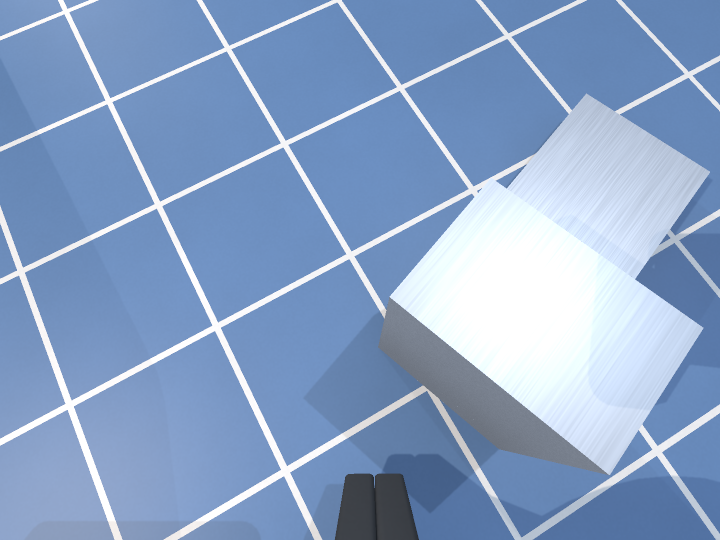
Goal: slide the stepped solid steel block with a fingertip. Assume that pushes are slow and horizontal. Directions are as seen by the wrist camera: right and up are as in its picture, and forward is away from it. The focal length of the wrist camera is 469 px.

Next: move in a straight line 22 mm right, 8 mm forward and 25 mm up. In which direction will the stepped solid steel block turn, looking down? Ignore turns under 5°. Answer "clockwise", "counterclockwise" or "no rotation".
no rotation

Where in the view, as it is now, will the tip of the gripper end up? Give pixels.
[463, 373]

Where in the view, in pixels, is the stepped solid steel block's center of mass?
[526, 293]

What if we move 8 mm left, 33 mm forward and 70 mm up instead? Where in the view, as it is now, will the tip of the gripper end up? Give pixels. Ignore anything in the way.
[343, 201]
